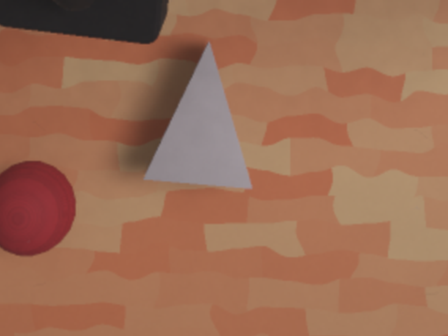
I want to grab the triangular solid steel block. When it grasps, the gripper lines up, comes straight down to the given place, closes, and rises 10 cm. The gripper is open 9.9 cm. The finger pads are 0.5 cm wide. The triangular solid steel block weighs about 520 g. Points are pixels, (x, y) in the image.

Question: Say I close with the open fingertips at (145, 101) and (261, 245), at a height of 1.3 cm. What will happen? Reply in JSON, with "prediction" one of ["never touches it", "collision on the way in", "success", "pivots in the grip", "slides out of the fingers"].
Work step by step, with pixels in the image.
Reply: Way in: clear.
The fingers overlap it by 1.9 cm from their tips.
They meet a corner or a slope.
That's too steep for friction to hold.
Answer: {"prediction": "slides out of the fingers"}
